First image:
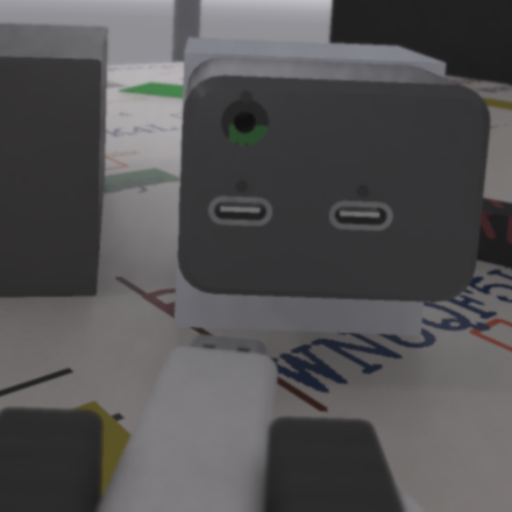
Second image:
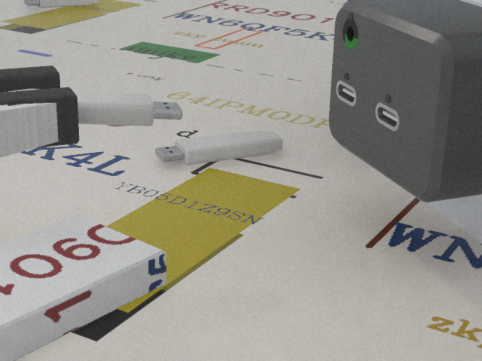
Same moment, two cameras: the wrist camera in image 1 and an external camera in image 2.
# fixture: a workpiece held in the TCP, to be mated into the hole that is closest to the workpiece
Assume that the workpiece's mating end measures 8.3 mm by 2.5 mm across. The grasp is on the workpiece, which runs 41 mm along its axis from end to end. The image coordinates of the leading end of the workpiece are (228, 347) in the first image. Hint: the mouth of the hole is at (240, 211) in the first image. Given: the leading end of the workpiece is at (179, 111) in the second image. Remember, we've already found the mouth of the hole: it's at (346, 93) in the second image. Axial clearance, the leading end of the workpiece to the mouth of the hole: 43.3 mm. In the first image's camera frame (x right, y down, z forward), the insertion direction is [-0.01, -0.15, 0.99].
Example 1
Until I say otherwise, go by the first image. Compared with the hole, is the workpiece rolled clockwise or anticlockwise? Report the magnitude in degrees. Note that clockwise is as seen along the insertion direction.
0°

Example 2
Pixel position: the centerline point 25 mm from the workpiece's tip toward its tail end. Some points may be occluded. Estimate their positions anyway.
(194, 477)

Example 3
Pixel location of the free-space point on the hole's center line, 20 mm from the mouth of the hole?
(247, 255)

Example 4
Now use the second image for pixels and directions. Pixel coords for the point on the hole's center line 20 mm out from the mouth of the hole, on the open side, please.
(274, 99)

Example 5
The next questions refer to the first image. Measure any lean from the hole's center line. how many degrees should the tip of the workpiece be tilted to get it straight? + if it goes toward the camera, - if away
+6°

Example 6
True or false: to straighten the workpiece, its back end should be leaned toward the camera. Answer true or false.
false

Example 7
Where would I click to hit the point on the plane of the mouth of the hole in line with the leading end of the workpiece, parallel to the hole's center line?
(220, 219)

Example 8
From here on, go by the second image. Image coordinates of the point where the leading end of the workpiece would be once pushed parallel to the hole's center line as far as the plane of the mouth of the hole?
(339, 96)

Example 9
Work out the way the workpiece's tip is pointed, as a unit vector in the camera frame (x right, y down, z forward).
[0.97, 0.02, 0.26]

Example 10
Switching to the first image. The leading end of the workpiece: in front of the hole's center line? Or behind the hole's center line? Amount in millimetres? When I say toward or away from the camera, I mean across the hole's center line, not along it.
behind, 1 mm

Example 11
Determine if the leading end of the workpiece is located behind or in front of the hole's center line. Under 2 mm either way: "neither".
neither

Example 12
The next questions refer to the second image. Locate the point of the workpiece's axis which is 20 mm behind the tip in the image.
(95, 107)
